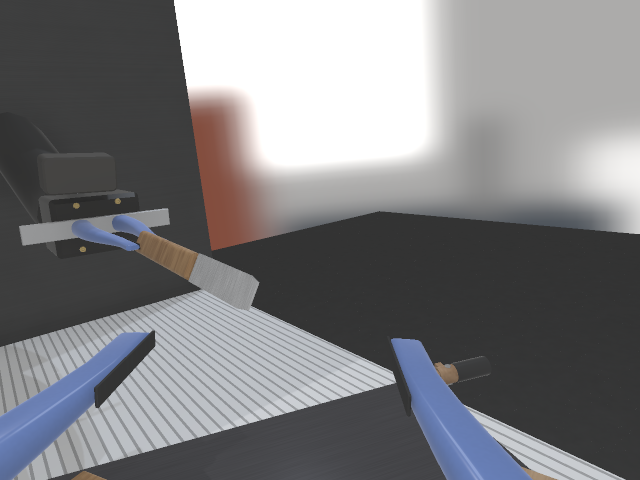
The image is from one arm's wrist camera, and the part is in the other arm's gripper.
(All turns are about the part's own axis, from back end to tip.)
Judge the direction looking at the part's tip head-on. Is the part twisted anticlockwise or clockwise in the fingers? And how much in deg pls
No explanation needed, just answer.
27° clockwise
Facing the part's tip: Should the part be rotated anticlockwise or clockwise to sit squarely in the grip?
Anticlockwise
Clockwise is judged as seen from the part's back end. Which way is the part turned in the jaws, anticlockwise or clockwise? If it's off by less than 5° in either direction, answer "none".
Anticlockwise
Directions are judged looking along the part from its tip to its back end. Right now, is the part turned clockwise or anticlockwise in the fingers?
Clockwise
